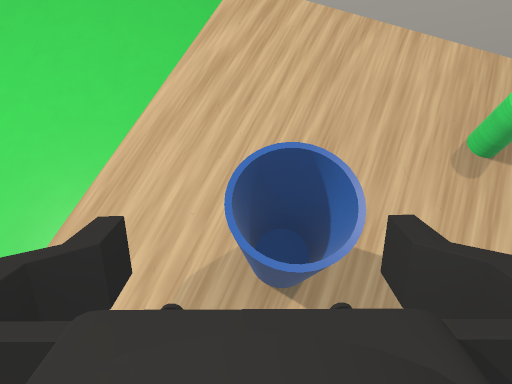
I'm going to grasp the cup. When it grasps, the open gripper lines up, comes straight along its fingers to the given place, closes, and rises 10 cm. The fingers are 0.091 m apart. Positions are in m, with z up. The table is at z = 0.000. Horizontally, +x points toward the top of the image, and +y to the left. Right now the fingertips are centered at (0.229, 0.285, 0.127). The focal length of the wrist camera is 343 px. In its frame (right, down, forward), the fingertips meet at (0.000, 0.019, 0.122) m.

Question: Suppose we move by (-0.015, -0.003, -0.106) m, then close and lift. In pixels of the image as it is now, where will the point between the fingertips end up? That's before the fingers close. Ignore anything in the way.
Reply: (261, 316)

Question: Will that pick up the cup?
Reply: No
